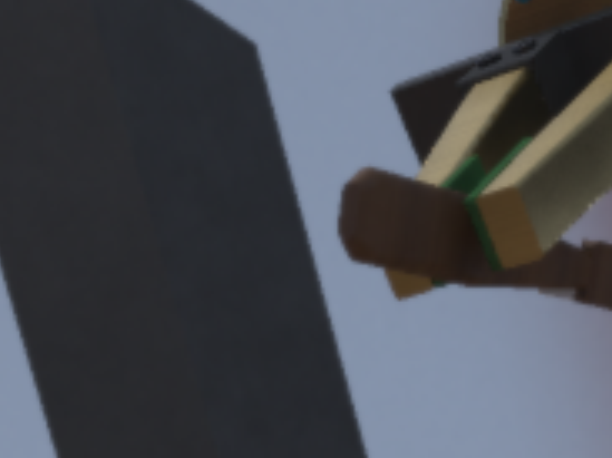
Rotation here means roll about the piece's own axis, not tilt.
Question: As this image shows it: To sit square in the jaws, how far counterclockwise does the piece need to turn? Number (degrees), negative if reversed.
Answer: 20
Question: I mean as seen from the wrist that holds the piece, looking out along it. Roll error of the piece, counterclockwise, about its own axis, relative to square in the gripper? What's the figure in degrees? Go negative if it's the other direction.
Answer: 20
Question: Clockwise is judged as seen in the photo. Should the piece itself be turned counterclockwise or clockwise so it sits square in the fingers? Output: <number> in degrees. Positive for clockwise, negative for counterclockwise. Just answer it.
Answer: -20
